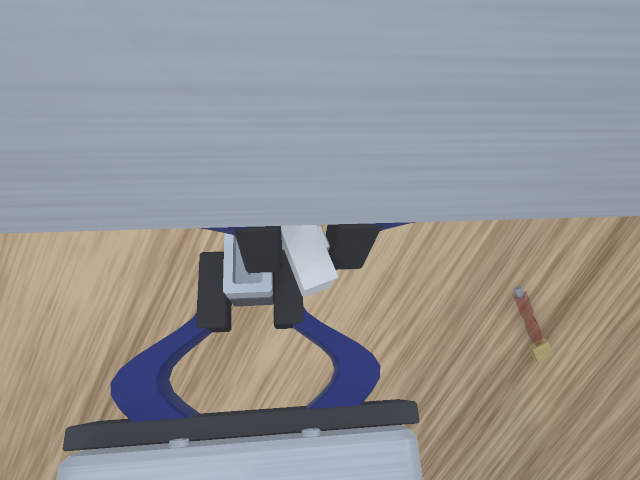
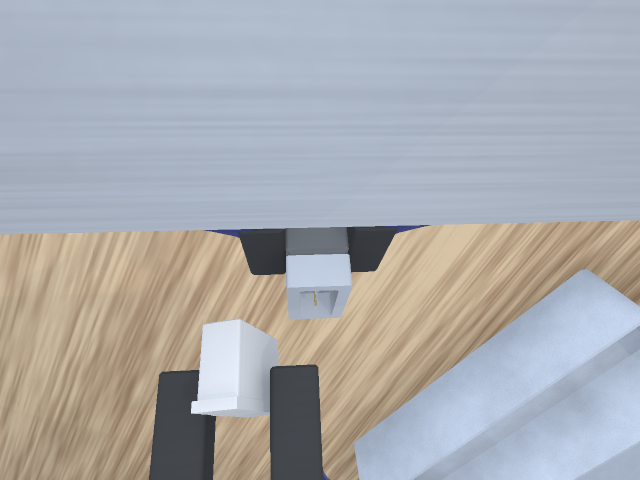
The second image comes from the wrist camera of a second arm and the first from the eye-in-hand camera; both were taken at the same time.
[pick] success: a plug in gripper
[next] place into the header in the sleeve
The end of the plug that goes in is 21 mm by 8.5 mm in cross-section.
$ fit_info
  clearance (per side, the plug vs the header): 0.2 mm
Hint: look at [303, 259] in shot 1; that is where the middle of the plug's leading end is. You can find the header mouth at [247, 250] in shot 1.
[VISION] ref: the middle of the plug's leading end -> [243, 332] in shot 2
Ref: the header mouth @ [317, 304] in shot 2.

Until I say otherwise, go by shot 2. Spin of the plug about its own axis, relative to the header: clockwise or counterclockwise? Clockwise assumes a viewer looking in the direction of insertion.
counterclockwise

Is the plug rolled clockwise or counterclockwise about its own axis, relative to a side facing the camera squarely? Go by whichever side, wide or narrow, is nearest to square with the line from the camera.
counterclockwise

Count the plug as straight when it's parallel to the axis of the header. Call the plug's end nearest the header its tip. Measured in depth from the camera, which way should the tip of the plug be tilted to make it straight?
Toward the camera

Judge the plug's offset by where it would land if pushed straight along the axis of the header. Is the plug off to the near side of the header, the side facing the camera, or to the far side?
near

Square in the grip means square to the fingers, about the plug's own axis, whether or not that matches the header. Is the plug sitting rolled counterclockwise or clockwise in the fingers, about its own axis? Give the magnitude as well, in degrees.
19° counterclockwise

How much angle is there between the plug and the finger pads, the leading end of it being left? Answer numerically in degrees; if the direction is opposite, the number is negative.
1

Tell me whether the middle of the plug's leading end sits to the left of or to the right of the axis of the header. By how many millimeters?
17 mm left
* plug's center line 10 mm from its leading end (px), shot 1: [304, 250]
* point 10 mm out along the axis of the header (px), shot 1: [244, 239]
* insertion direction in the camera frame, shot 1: [-0.08, 0.34, 0.94]
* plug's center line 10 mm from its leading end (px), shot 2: [242, 379]
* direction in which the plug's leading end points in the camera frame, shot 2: [-0.07, -0.88, 0.47]
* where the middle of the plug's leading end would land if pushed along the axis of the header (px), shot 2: [245, 299]
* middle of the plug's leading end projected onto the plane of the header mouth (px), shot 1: [302, 266]
